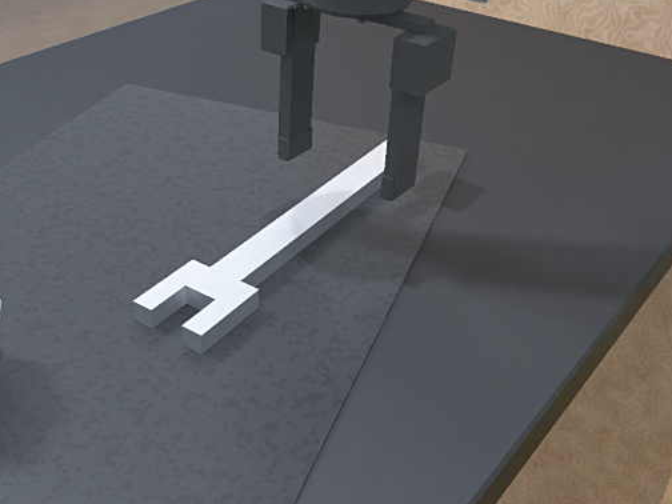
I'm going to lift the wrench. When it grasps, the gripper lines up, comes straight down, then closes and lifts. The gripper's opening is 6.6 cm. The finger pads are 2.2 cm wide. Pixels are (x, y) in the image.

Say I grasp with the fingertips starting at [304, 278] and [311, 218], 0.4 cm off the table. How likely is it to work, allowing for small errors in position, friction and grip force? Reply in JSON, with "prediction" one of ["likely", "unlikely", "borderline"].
{"prediction": "unlikely"}
